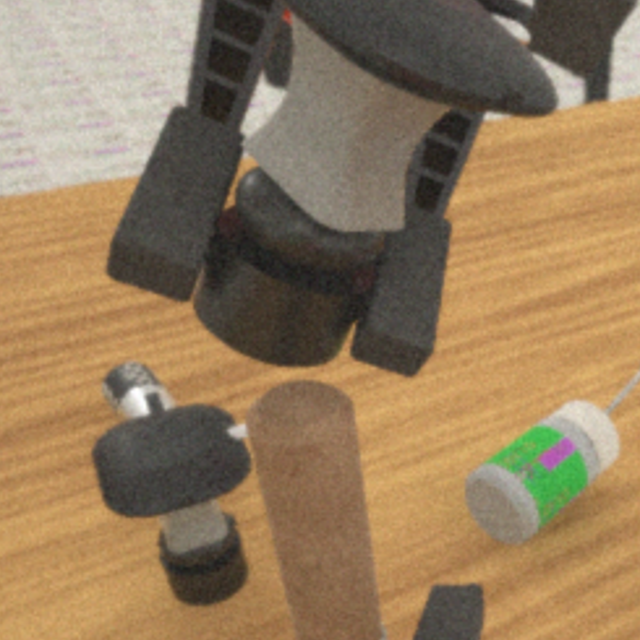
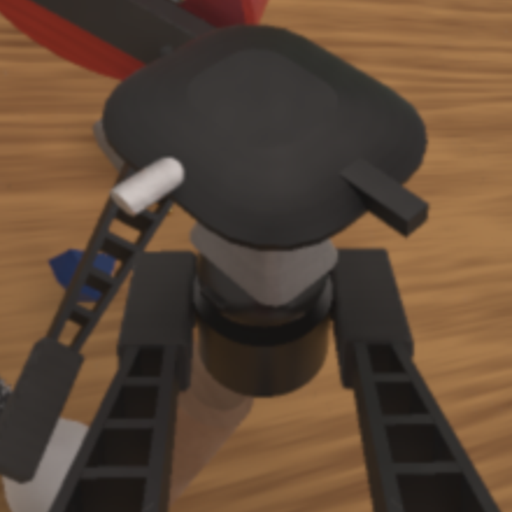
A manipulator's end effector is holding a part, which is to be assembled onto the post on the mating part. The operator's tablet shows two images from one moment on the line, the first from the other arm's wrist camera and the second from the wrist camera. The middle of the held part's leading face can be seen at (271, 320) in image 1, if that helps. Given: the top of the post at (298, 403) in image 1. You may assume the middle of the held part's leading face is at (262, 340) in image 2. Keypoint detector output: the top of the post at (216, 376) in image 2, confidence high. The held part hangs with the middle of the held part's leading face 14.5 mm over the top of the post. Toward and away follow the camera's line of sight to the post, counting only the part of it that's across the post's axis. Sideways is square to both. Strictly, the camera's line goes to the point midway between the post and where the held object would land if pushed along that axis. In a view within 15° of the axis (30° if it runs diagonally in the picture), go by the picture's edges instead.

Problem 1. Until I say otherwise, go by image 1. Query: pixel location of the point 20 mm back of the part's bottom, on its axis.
(316, 207)
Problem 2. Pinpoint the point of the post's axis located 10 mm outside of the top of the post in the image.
(289, 350)
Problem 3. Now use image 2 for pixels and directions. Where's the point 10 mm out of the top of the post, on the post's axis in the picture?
(240, 345)
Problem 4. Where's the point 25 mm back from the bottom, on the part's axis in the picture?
(262, 238)
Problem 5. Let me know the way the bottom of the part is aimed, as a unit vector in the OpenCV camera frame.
[0.02, 0.79, 0.61]
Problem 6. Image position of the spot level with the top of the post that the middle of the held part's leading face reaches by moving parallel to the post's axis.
(226, 386)
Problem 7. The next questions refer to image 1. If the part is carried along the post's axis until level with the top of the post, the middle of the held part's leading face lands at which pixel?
(285, 398)
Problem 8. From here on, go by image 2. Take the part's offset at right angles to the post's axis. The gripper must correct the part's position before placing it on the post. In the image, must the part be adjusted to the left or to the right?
To the left
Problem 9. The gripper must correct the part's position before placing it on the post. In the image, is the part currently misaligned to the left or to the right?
To the right
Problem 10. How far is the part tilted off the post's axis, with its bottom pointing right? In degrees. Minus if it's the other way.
+22
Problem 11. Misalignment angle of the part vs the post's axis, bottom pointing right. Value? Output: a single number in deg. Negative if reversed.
+22
